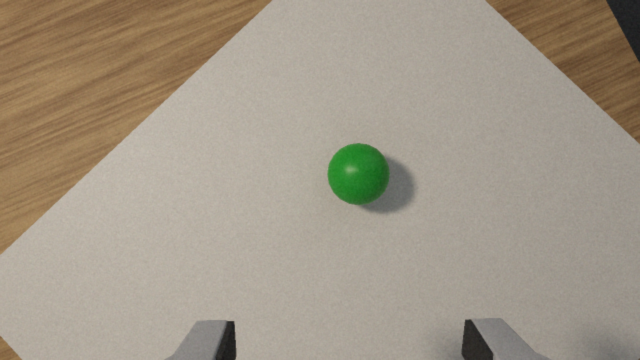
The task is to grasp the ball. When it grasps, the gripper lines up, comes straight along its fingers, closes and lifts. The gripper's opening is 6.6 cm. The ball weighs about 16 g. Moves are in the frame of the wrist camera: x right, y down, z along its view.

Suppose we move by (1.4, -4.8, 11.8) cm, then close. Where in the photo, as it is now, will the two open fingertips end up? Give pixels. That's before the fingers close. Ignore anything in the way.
(302, 175) and (413, 175)

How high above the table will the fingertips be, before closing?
2.1 cm

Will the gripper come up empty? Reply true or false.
false

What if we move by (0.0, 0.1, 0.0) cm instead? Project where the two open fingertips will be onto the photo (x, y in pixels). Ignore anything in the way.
(235, 340) and (462, 338)

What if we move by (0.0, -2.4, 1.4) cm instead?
(245, 246) and (446, 245)

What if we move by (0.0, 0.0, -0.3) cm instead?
(233, 341) and (466, 340)
